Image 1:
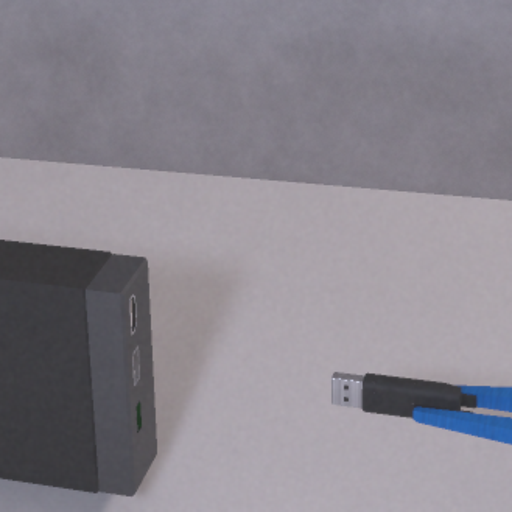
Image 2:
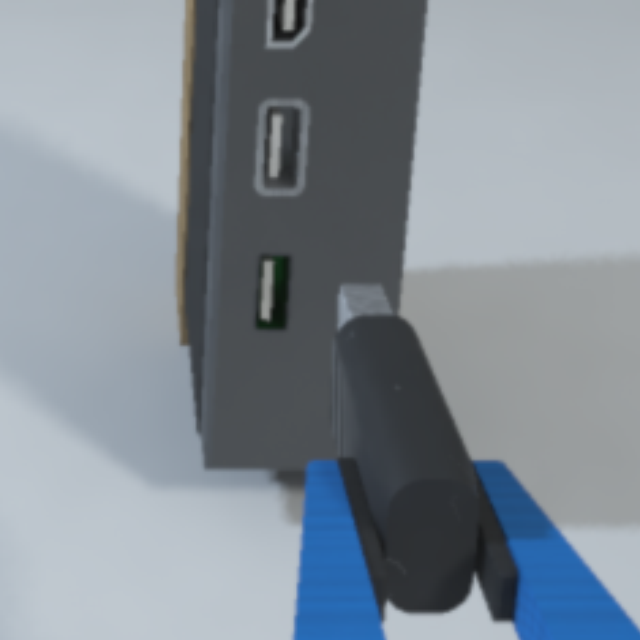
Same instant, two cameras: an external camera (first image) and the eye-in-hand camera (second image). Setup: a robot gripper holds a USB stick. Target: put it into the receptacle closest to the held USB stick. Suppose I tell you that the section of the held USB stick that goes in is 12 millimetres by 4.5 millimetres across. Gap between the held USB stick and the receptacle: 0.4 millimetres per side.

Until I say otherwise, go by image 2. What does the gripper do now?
Move the USB stick 0.2 cm left. Then push it straight in.
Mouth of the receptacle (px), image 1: (136, 366)
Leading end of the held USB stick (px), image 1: (332, 388)
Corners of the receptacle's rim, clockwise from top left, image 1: (137, 348), (139, 376), (134, 383), (133, 355)
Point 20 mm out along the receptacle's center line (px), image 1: (185, 372)
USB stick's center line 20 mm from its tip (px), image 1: (385, 394)
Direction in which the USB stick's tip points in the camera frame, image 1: [-0.97, -0.09, 0.24]
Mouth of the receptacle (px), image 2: (281, 148)
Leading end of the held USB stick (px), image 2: (358, 335)
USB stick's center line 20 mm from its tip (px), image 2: (383, 411)
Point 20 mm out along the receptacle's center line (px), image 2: (293, 186)
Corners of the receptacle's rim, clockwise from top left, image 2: (266, 106), (301, 106), (296, 189), (262, 188)
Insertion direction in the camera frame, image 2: [0.00, -0.40, 0.92]
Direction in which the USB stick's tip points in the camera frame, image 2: [0.00, -0.40, 0.92]
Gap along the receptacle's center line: 7.7 cm
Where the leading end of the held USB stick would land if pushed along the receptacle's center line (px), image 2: (293, 145)
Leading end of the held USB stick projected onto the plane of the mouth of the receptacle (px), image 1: (137, 362)
